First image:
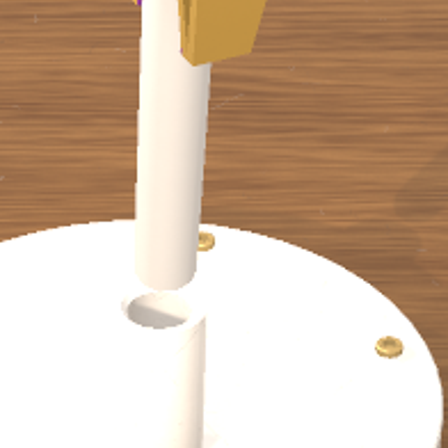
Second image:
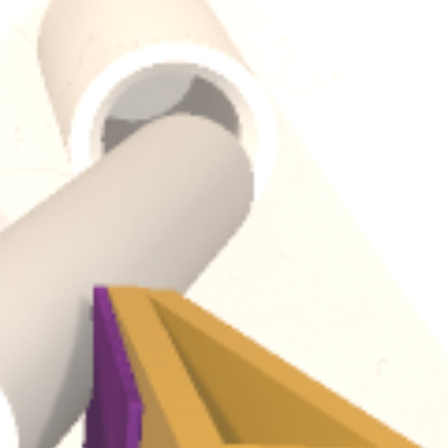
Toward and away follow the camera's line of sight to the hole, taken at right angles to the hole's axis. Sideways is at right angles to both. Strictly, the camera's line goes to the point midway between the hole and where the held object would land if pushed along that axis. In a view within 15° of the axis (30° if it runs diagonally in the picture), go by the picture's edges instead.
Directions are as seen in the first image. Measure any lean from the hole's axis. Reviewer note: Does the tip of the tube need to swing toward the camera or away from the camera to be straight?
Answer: The tip needs to swing 18° toward the camera.

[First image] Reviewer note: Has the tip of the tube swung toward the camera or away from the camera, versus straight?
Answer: The tip has swung 18° away from the camera.

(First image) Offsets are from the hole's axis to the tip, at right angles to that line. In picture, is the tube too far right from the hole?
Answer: Yes

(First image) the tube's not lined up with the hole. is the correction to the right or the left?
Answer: to the left

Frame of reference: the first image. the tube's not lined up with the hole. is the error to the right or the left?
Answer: to the right
